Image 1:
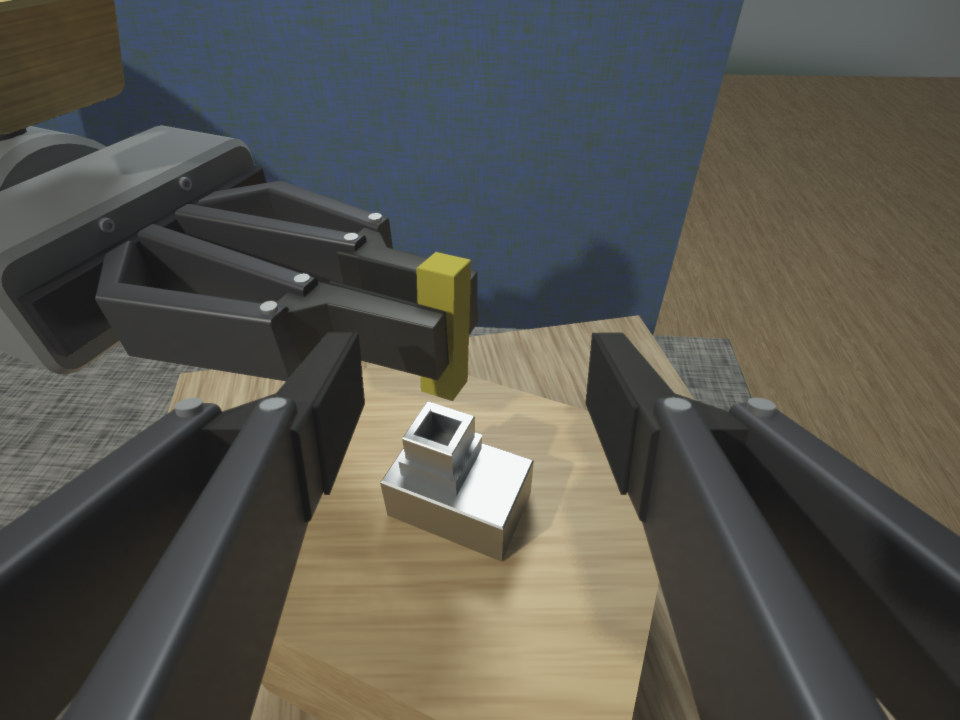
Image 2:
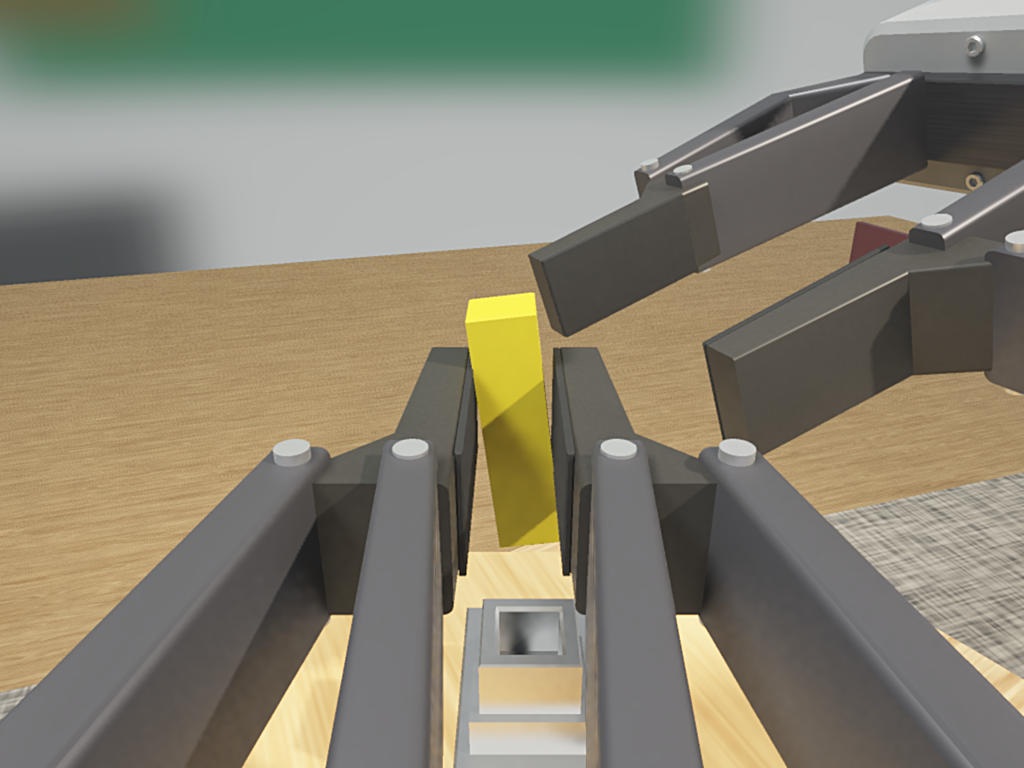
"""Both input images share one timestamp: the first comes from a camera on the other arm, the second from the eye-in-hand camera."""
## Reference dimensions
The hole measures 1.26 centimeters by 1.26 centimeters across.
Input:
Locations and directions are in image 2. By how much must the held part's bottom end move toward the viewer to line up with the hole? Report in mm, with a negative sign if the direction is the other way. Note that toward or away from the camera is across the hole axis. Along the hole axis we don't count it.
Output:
3.6
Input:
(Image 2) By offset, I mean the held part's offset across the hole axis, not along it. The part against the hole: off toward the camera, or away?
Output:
away
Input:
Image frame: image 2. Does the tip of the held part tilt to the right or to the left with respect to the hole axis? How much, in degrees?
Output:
right, 6.8°
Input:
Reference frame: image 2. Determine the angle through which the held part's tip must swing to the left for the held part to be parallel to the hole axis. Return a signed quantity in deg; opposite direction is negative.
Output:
6.8
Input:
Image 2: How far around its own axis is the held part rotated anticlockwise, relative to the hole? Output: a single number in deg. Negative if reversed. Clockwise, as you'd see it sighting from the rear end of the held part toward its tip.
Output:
0.0
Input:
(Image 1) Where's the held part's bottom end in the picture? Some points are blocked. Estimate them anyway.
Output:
[444, 386]
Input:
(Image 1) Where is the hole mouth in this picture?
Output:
[438, 426]
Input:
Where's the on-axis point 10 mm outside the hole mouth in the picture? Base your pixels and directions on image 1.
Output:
[437, 408]
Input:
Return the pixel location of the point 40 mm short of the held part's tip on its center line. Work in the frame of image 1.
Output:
[444, 280]
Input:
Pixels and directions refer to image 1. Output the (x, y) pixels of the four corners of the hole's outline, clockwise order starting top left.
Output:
[431, 409], [461, 419], [446, 444], [415, 433]
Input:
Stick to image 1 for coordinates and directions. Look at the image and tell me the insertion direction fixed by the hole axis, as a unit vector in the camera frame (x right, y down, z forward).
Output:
[0.01, 0.74, 0.67]
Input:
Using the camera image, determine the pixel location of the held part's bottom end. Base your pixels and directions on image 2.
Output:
[530, 527]
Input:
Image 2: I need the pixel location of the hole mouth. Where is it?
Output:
[529, 629]
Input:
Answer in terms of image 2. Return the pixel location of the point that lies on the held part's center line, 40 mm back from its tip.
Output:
[504, 336]
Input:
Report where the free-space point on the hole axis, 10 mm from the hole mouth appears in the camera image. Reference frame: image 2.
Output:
[530, 589]
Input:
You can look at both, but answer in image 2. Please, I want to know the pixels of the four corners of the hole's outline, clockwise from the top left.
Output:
[499, 608], [559, 608], [562, 652], [497, 652]
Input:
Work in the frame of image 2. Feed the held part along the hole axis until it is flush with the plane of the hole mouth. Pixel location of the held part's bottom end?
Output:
[529, 617]
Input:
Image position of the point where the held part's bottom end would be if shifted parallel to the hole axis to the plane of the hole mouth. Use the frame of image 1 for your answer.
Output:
[447, 429]
